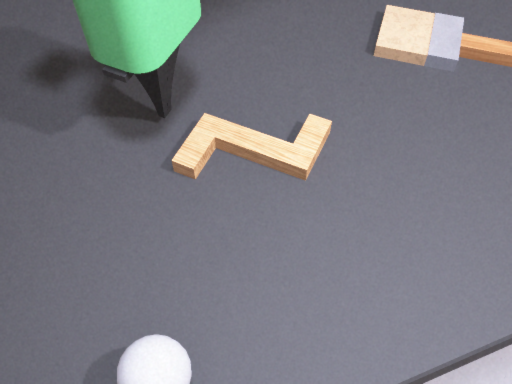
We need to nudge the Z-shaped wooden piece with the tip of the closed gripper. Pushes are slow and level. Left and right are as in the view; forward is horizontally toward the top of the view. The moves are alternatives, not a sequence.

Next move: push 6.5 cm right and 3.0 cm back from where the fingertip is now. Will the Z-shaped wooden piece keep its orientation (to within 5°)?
Yes

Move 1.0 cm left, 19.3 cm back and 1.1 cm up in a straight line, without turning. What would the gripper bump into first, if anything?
Nothing

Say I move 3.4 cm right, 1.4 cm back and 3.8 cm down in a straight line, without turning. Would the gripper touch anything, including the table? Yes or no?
Yes

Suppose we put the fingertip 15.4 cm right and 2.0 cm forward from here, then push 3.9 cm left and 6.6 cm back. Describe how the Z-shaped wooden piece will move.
It slides, and turns clockwise by about 25° (seen from above).

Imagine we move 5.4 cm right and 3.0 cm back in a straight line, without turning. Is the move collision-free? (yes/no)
no

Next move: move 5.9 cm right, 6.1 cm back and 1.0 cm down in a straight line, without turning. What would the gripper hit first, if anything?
The Z-shaped wooden piece

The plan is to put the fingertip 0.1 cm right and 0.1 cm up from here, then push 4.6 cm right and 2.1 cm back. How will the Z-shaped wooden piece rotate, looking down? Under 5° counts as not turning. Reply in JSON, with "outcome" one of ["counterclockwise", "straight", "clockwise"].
{"outcome": "straight"}

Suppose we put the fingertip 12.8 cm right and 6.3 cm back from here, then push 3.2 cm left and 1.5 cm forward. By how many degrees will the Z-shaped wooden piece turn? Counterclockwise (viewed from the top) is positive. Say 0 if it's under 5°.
0
